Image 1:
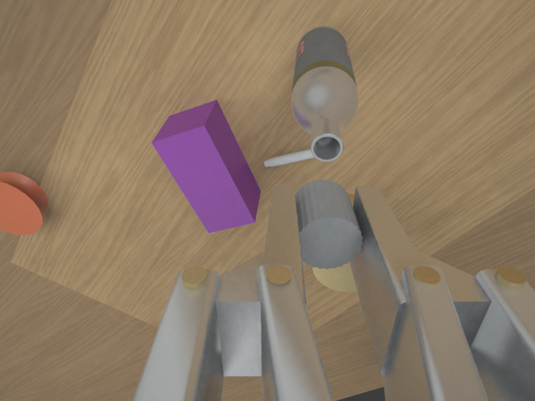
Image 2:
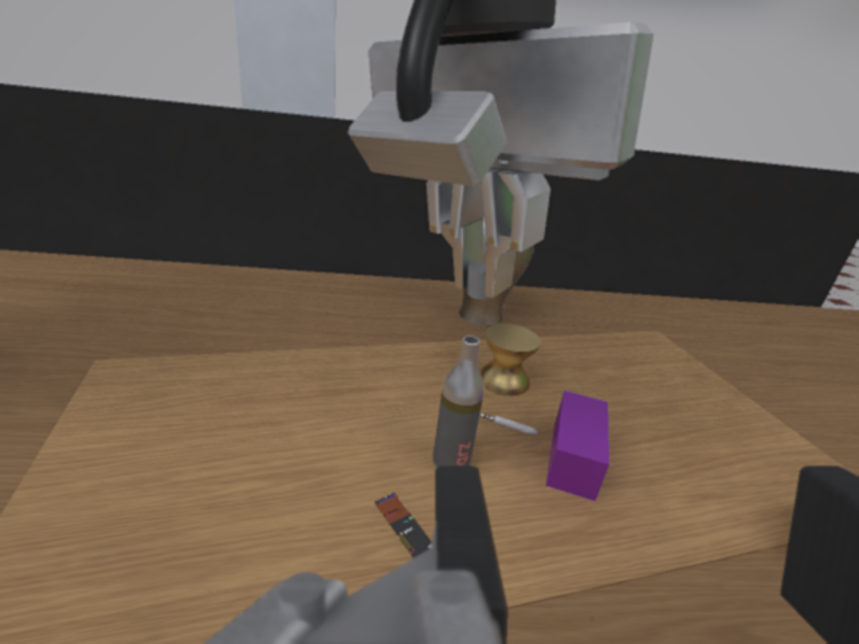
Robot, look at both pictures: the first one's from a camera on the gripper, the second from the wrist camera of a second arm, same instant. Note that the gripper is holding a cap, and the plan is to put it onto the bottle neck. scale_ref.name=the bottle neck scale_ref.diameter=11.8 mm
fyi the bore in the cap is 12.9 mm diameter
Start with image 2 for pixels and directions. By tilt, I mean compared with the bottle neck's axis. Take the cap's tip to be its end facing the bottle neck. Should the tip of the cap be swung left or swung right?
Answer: It should be swung left.
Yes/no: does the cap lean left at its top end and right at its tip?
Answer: yes
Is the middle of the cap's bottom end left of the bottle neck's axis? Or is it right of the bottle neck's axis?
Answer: right
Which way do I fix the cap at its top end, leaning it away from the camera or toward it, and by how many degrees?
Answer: Away from the camera, 2°
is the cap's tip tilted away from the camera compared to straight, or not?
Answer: yes
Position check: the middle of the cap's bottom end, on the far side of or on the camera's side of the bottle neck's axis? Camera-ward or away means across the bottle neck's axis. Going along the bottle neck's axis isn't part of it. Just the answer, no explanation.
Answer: camera's side
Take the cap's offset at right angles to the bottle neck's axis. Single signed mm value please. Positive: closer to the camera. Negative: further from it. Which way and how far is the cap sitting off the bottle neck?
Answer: 4.2
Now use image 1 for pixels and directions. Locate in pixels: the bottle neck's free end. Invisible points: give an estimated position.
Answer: [326, 148]
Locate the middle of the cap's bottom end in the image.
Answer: [320, 204]
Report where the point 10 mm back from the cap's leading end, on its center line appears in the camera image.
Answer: [324, 225]
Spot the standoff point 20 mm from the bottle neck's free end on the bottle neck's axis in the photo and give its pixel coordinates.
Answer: [328, 180]
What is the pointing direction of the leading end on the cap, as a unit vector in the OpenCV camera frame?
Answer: [0.00, -0.55, 0.84]
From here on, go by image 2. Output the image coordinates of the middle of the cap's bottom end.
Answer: [481, 293]
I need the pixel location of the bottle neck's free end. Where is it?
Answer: [471, 340]
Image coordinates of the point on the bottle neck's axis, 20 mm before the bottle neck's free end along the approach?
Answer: [475, 313]
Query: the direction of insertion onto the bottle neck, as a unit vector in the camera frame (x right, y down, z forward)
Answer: [-0.10, 0.88, 0.46]
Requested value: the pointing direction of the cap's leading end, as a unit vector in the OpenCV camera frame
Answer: [0.03, 0.88, 0.48]
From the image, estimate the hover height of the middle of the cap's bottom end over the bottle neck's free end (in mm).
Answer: 36.5
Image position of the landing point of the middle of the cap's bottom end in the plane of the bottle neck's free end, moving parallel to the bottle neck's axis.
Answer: [472, 343]
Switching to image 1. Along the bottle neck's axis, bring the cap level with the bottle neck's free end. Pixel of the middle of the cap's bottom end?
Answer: [319, 140]
